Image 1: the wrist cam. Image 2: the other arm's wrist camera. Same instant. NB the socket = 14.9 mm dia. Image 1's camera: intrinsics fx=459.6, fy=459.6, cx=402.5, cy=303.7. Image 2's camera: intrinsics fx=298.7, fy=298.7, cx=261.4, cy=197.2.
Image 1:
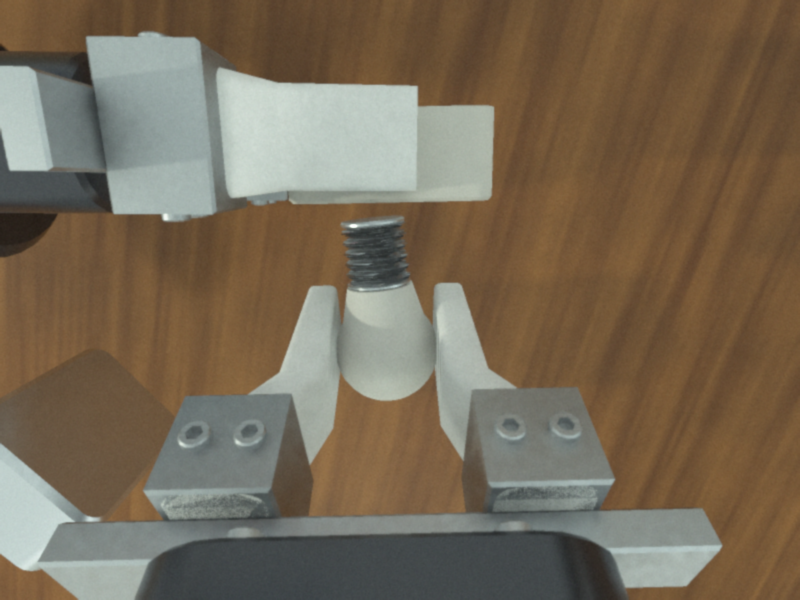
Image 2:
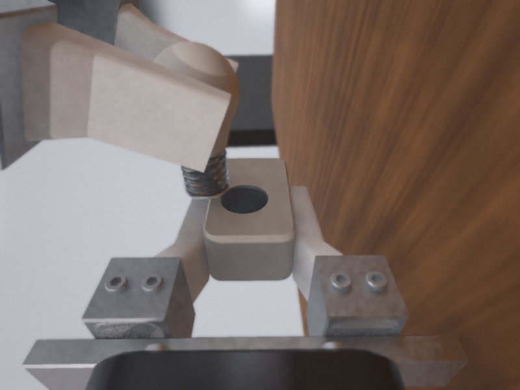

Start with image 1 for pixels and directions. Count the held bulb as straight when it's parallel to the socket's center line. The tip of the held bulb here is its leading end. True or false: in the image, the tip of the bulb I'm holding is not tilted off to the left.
False
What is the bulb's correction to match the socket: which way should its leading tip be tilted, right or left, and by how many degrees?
Right, 4 degrees
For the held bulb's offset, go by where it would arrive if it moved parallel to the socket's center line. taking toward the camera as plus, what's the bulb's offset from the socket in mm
+11.3 mm
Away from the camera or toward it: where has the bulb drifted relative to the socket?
Toward it
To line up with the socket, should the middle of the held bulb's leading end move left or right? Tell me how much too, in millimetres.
0.1 mm left
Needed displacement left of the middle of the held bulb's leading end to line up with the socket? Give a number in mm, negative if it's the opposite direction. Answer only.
0.1
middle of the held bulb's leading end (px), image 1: (372, 219)
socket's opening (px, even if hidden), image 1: (371, 200)
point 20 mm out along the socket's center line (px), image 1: (374, 285)
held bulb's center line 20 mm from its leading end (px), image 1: (382, 311)
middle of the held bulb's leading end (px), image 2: (207, 188)
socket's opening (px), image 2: (244, 198)
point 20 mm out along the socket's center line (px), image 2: (241, 139)
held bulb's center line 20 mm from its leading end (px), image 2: (199, 125)
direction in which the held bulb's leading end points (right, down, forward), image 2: [0.02, 0.84, 0.54]
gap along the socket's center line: 3.3 mm
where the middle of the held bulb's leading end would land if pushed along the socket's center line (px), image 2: (208, 197)
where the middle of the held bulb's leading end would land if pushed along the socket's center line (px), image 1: (371, 203)
